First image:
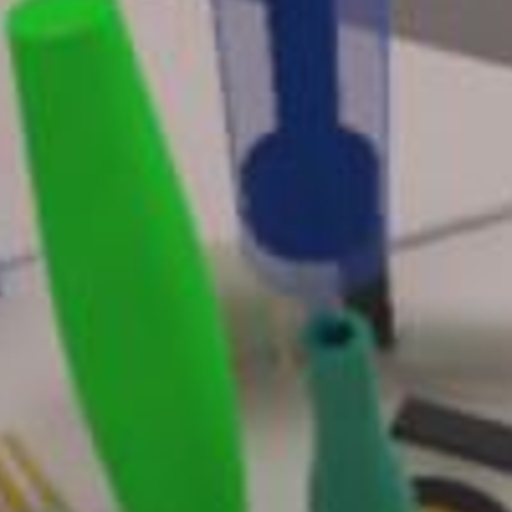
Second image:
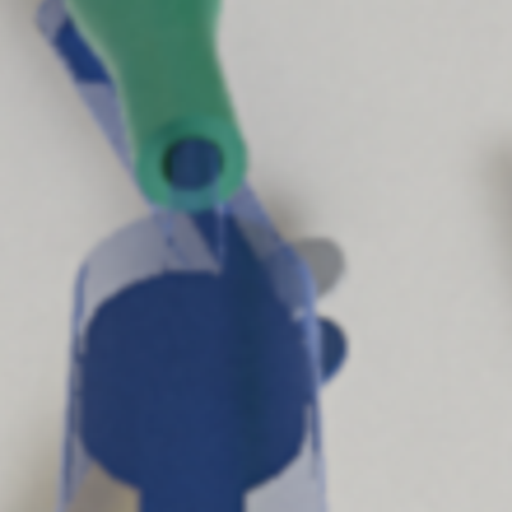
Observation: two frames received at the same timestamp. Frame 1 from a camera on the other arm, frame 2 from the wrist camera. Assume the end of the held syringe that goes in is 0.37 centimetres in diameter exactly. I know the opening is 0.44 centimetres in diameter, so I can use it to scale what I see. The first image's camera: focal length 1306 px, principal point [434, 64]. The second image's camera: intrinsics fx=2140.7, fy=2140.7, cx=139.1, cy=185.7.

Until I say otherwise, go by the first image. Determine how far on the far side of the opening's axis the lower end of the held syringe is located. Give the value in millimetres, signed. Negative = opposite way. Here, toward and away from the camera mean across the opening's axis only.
0.5
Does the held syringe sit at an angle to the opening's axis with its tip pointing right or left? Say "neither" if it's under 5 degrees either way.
neither
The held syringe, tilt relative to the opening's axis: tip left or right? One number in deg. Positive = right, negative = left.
-3
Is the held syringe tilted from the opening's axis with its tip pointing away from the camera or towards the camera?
away
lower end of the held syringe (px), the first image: [321, 325]
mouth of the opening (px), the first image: [334, 334]
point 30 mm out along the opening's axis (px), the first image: [300, 106]
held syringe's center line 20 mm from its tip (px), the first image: [313, 200]
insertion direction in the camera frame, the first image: [0.07, 0.85, 0.53]
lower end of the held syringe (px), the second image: [195, 155]
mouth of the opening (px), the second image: [192, 164]
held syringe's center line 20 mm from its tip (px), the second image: [193, 369]
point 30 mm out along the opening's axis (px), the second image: [268, 454]
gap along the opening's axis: 1.1 mm
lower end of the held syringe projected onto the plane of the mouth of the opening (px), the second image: [192, 146]
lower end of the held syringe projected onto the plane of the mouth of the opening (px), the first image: [322, 332]
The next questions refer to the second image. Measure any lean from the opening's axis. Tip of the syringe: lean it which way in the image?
Left
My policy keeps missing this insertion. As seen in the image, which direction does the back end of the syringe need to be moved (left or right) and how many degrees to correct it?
Right, 10 degrees
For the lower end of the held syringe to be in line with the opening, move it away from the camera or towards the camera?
away
